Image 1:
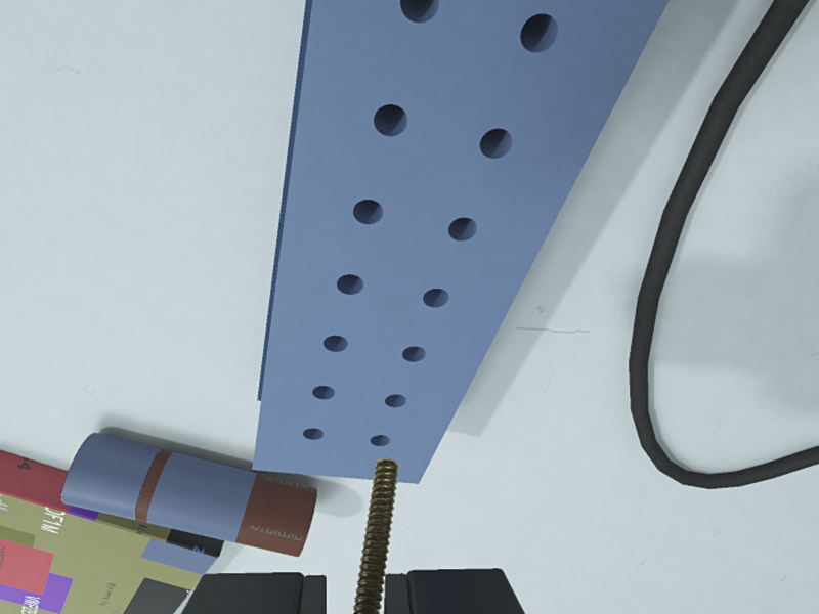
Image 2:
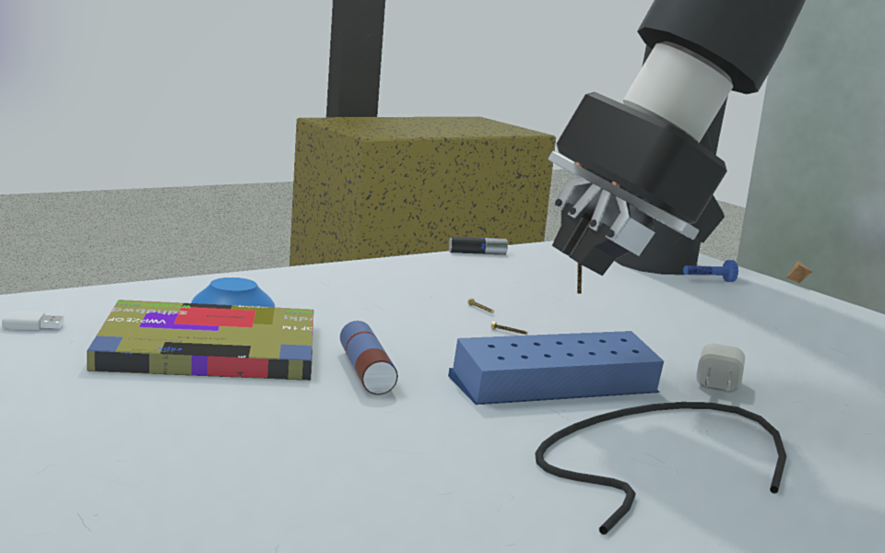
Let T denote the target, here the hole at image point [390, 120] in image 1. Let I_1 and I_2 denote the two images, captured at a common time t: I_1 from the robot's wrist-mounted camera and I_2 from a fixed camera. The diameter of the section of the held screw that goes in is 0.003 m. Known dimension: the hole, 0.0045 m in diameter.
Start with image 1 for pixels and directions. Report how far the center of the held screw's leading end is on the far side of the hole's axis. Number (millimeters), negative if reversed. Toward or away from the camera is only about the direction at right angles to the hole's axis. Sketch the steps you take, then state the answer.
Image 1: tip at [387, 463], hole at [390, 120]
Image 2: tip at [579, 293], hole at [602, 341]
Let g be the gap along the axis, d the offset away from image 1's camera, and s the offset to the right in image 1
s ≈ -1.7 mm
In image 1 it looks 39.1 mm out along the axis: 0.44 g + 0.9 d + 0.02 s = 39.1
In image 2 it looks 24.5 mm out along the axis: 0.91 g - 0.31 d - 0.28 s = 24.5
Solving: g = 35.3 mm, d = 26.2 mm
Answer: 26.2
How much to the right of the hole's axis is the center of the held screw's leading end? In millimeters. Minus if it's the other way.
-1.7
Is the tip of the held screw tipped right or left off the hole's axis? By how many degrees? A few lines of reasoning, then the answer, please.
Tip at [387, 463]
10 mm back along its center line: [375, 548]
If it were straight, that would be at [389, 545]
The difference has a component of 14.1 px left
At about 9.25 px/mm, that's 14.1 / 9.25 = 1.5 mm
Its tail end leans asin(1.5 / 10) = 9° that way, so its tip points right
Answer: 9 degrees right
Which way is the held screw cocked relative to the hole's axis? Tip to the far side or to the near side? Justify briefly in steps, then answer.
If it were straight, the held screw would be seen about 59° from end-on
It's seen about 64° from end-on
Its tail end leans 64 - 59 = 5° to the far side, so its tip points to the near side
Answer: near side
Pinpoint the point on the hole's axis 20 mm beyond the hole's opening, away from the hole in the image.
[394, 207]
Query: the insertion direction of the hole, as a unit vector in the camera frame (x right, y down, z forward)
[-0.05, -0.70, 0.72]
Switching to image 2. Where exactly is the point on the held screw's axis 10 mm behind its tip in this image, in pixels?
[579, 277]
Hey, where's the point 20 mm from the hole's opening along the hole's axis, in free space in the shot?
[608, 311]
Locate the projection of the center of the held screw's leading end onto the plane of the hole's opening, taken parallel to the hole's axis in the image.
[568, 346]
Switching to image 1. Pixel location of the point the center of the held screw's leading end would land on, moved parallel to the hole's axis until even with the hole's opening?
[383, 271]
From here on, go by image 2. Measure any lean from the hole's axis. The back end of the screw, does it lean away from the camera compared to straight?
Yes
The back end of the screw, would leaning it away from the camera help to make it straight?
No
